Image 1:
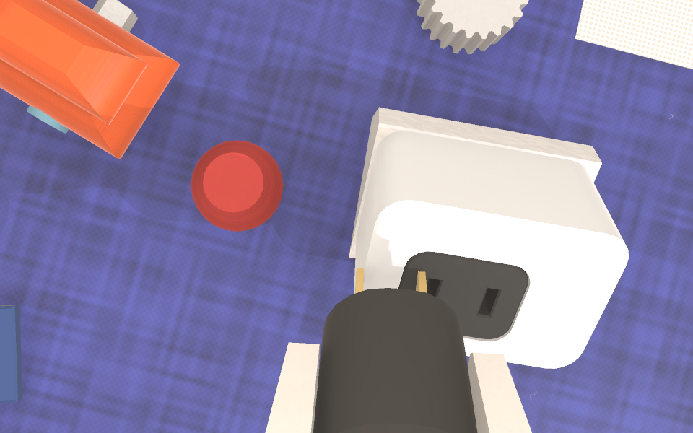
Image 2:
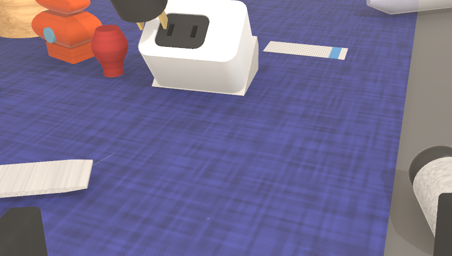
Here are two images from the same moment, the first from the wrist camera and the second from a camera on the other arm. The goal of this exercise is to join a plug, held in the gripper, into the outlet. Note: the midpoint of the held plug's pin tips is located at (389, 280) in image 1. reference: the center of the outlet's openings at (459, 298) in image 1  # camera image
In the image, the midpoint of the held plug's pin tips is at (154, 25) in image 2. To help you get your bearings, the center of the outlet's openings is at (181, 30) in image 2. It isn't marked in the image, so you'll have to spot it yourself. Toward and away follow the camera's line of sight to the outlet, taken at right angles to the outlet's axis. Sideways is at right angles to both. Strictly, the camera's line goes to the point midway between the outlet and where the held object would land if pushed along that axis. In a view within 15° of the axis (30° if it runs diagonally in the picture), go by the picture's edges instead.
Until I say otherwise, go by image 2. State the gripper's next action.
Roll the plug 8° clockwise, as seen from its tail end. Move the plug 12.0 mm right and 10.2 mm toward the camera. Then push it straight in.
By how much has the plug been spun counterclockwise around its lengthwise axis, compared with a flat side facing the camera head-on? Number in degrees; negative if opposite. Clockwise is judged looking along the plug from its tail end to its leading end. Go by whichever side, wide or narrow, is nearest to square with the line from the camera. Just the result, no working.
-28
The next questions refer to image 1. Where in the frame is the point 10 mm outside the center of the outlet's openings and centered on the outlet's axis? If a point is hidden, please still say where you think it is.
(464, 330)
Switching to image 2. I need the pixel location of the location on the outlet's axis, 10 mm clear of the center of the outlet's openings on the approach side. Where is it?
(176, 17)
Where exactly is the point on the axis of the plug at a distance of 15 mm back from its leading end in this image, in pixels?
(145, 6)
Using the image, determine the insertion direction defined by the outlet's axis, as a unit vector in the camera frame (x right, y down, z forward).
[0.16, 0.43, 0.89]
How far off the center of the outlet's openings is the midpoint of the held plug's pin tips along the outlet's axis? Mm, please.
0.3 mm
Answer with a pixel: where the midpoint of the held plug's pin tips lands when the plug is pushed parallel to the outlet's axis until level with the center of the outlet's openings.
(154, 25)
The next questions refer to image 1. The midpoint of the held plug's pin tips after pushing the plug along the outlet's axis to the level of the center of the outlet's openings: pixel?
(389, 279)
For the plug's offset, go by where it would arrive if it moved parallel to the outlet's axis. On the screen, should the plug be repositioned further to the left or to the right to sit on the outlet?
It should be repositioned further to the right.
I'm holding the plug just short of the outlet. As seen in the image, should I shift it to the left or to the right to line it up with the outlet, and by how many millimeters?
To the right, 14.3 mm
